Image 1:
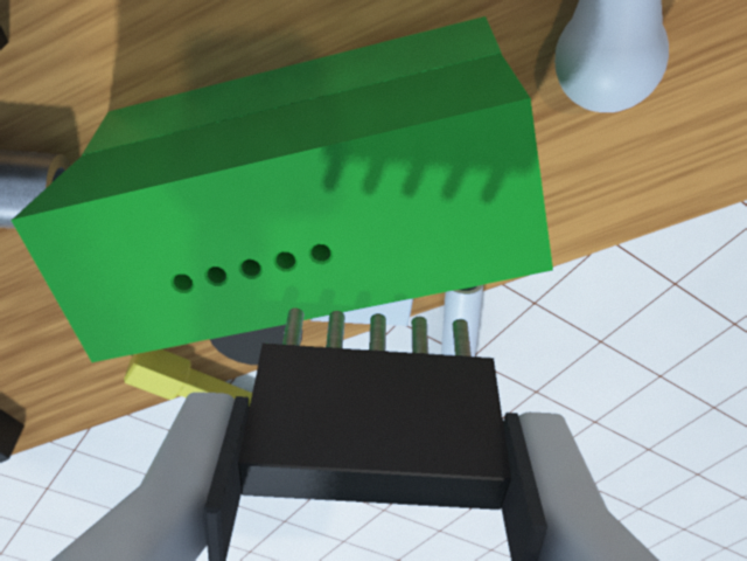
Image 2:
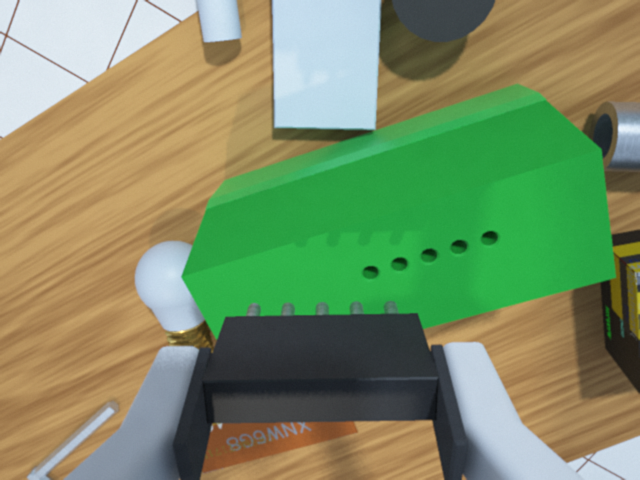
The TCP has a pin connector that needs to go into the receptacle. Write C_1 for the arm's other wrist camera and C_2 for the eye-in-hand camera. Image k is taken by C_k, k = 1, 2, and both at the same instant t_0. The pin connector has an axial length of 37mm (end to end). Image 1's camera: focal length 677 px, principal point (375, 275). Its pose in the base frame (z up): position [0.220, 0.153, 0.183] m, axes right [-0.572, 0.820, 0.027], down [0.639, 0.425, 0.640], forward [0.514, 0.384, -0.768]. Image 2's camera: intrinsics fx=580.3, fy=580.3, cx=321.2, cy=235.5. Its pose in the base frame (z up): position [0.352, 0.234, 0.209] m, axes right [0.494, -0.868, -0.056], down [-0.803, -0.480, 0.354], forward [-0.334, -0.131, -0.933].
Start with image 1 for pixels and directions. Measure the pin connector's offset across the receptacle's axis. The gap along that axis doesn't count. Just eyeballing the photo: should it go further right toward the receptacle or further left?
It should go further left.

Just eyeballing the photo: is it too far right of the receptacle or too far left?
It's too far right.

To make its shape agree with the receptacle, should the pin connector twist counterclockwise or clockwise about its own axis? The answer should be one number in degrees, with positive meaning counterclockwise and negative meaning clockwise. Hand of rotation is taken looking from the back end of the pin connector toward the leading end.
18

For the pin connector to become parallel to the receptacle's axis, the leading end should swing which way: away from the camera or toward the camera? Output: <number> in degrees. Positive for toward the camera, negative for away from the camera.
-11

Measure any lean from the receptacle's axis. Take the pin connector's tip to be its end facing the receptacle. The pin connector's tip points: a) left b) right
a

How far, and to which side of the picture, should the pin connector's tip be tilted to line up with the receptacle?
2° to the right

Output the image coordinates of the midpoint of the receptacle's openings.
(250, 268)

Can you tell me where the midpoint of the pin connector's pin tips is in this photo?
(378, 319)

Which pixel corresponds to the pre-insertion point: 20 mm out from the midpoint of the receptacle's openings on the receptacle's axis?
(232, 319)

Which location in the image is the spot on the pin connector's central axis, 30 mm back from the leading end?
(374, 450)

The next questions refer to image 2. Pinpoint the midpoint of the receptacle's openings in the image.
(429, 256)

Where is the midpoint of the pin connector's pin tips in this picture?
(322, 307)

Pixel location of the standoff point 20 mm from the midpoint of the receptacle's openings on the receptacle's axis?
(443, 302)

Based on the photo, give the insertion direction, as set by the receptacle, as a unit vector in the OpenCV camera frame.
[0.00, -0.50, 0.86]

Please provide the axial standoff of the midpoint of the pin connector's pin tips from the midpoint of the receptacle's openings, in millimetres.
19 mm

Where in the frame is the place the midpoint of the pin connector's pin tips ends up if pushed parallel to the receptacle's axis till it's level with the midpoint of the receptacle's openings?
(322, 264)

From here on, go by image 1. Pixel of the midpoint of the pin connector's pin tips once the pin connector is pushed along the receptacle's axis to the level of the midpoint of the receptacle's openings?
(379, 270)
